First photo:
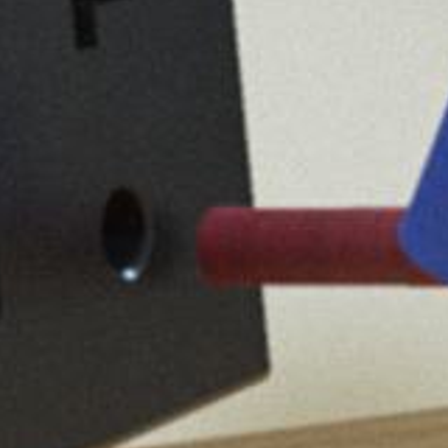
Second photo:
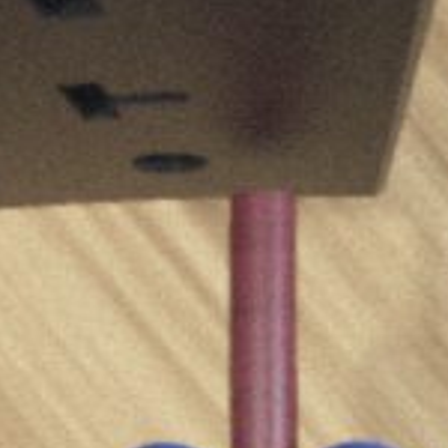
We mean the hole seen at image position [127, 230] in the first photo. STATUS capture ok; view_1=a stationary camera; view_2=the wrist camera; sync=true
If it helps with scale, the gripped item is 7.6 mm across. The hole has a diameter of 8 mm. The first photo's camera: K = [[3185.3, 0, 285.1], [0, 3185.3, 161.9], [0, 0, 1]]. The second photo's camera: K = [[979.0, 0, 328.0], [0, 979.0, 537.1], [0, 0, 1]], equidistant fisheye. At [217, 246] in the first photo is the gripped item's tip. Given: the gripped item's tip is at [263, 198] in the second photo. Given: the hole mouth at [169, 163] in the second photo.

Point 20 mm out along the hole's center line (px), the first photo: [310, 230]
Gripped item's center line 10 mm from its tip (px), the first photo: [306, 246]
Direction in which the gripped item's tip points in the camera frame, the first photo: [-0.86, 0.01, 0.51]
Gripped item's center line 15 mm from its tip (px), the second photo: [263, 330]
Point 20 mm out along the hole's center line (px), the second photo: [168, 344]
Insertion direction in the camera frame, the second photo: [0.00, -0.99, -0.13]
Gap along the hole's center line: 3.4 mm
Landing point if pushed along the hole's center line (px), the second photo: [263, 168]
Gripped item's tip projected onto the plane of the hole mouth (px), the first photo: [187, 246]
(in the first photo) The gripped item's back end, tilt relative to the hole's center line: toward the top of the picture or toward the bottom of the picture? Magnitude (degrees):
0°
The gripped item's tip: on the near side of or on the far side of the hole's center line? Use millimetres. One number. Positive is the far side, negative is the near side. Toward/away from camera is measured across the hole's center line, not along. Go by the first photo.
10.5
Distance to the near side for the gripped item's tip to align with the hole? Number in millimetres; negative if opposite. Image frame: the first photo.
10.5
